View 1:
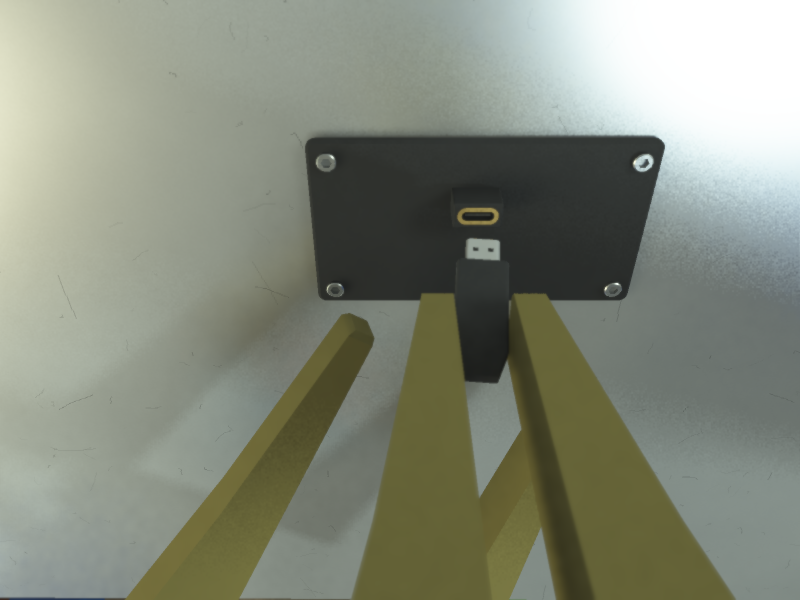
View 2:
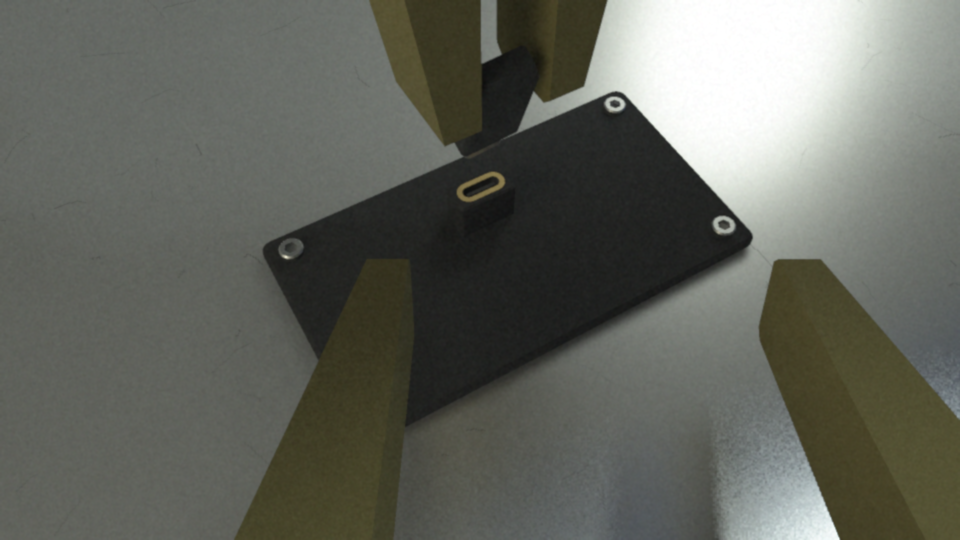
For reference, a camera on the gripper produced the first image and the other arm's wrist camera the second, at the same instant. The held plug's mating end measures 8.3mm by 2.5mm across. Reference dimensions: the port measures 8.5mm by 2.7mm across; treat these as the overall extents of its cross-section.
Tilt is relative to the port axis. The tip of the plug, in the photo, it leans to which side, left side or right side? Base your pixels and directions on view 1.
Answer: right

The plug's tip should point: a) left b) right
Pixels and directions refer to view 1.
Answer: a

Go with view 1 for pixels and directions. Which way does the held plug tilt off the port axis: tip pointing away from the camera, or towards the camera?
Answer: towards

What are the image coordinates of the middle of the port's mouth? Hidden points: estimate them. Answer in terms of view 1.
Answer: [478, 216]

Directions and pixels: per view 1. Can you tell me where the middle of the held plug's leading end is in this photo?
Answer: [483, 241]

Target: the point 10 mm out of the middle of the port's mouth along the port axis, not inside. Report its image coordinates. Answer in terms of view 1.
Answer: [481, 236]

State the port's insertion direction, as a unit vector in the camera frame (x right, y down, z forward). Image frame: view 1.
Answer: [0.00, -0.60, 0.80]

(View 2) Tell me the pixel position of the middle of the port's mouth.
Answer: [480, 186]

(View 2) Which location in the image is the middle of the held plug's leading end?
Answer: [481, 146]

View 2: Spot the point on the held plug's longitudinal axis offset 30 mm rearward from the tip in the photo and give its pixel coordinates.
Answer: [500, 82]

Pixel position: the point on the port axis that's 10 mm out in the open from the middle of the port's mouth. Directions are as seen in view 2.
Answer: [480, 155]

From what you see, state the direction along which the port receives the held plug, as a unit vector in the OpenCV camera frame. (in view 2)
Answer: [0.00, 0.55, 0.84]

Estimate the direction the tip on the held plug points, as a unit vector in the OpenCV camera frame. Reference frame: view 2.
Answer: [-0.11, 0.21, 0.97]

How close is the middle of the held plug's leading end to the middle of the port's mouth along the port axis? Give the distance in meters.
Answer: 0.0125 m

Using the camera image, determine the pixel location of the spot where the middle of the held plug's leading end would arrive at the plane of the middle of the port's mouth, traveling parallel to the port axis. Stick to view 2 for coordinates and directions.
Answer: [481, 186]

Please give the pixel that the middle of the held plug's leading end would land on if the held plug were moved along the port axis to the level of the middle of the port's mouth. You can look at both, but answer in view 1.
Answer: [478, 216]
